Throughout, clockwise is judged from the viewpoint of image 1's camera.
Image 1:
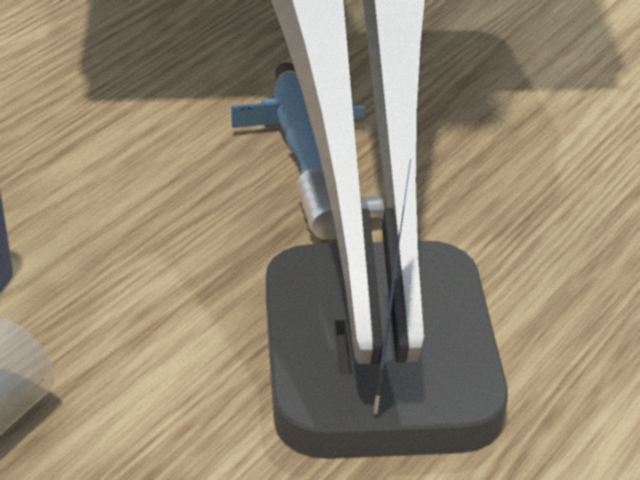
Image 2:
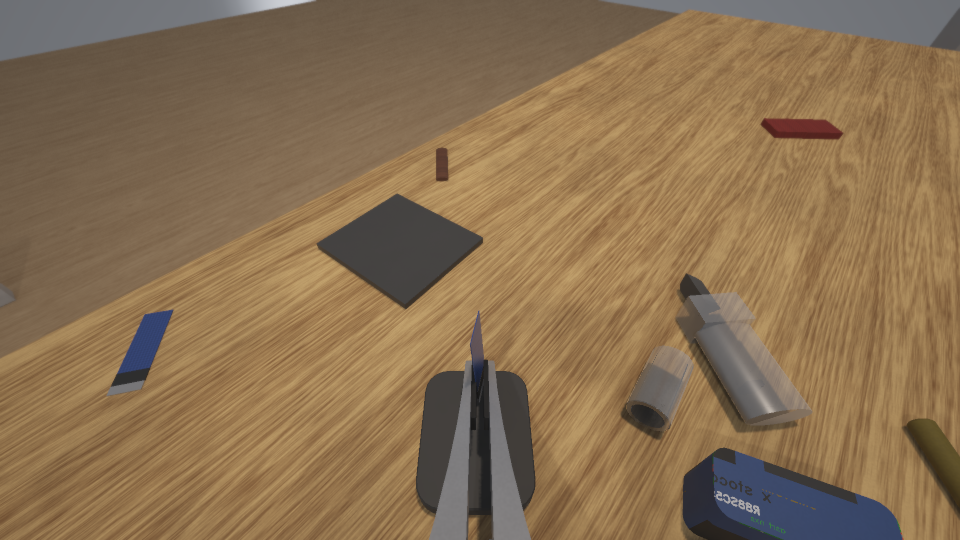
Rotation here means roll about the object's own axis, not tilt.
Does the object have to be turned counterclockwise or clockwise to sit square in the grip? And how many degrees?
12 degrees counterclockwise
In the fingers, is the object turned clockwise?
Yes
